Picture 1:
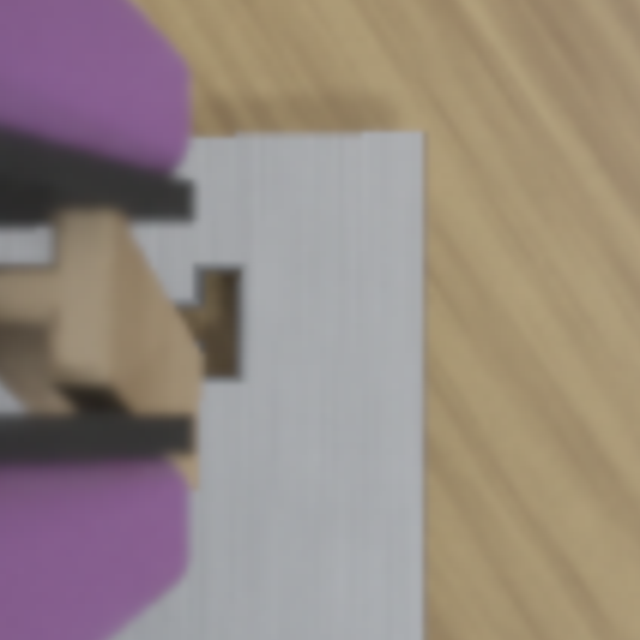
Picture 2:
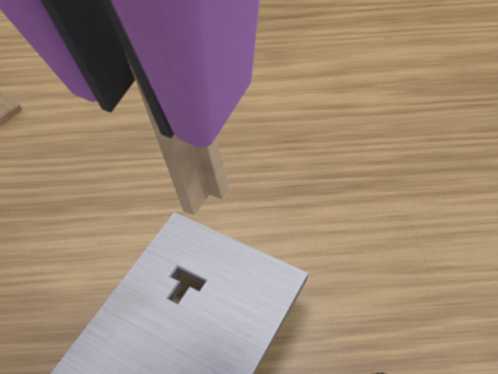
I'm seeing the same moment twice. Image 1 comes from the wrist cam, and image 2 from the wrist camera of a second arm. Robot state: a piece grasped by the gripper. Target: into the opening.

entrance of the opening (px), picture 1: (184, 322)
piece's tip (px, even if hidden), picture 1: (132, 424)
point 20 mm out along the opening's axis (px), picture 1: (149, 304)
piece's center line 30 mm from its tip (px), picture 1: (52, 329)
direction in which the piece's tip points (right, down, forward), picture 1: [0.18, 0.17, 0.97]
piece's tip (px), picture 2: (201, 200)
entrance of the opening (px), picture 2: (182, 286)
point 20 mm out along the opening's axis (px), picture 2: (171, 246)
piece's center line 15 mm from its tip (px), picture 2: (184, 147)
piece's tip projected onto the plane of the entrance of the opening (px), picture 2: (216, 295)
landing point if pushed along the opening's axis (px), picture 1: (209, 435)

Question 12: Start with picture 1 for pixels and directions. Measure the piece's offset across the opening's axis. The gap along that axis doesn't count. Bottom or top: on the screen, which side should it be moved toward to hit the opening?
top

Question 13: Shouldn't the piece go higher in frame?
Yes

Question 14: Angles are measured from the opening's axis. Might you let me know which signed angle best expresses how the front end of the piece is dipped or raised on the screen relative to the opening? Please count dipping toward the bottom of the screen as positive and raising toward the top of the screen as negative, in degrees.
+8°

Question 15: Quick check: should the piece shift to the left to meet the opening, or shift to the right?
It should shift to the left.

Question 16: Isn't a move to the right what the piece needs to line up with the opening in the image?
No

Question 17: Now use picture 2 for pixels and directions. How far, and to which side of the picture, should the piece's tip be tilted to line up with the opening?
6° to the left
